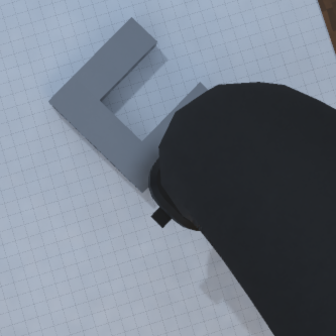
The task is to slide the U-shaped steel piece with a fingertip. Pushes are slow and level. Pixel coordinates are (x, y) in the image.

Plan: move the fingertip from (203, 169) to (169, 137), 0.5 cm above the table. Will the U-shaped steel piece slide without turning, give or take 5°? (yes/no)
yes
